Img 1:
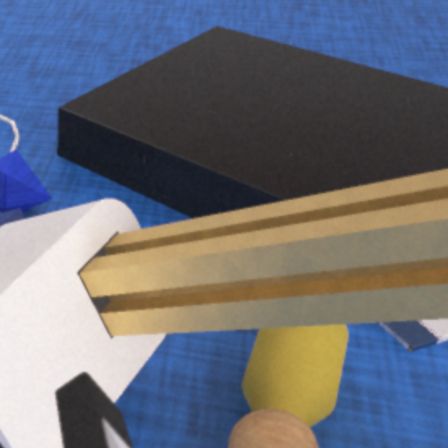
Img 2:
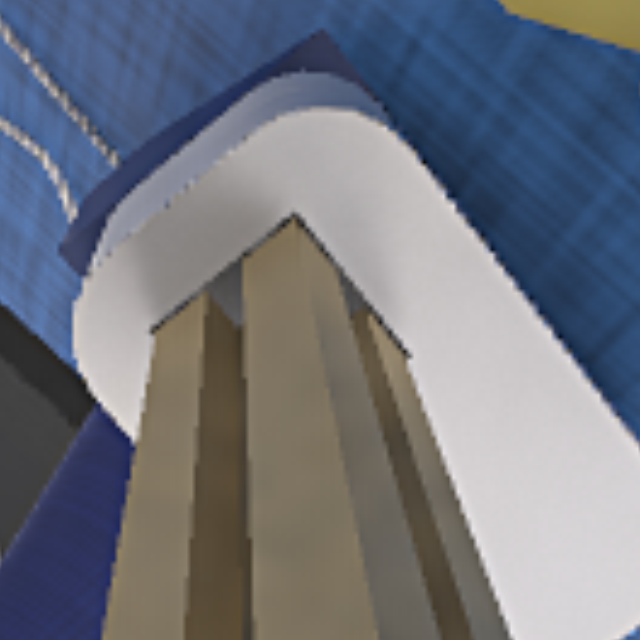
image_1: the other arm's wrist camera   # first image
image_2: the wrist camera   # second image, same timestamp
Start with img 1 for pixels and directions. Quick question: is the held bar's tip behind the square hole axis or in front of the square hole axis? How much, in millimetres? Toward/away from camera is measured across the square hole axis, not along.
0.0 mm

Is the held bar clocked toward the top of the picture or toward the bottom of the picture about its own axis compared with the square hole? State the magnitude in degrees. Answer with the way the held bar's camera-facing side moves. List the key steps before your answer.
Across its tip, its midline runs from (99, 252) to (130, 314)
Matched to the square hole, that would run from (99, 252) to (130, 314)
So it's rolled about 0°
Answer: 0°
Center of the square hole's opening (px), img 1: (114, 284)
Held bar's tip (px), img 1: (114, 284)
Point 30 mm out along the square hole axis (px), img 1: (216, 271)
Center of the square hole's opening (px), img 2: (279, 343)
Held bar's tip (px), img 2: (280, 343)
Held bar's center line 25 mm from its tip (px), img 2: (286, 403)
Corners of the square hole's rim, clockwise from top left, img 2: (148, 330), (295, 210), (411, 355), (265, 468)
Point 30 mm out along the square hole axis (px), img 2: (288, 417)
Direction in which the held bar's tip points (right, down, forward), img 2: [0.04, -0.36, 0.93]
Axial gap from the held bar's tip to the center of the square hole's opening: 0.1 mm
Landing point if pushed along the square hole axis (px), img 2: (279, 343)
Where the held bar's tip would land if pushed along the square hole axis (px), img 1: (114, 284)
